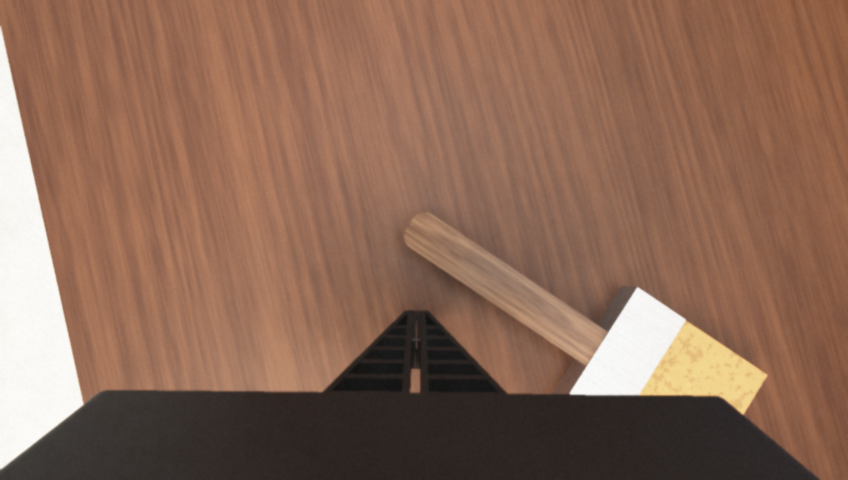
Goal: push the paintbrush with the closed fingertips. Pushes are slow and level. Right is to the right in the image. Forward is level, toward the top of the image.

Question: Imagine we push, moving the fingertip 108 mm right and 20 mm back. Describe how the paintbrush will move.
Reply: It slides along with almost no turn.

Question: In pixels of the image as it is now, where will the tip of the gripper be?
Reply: (651, 366)

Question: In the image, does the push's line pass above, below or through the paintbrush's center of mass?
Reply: Through it
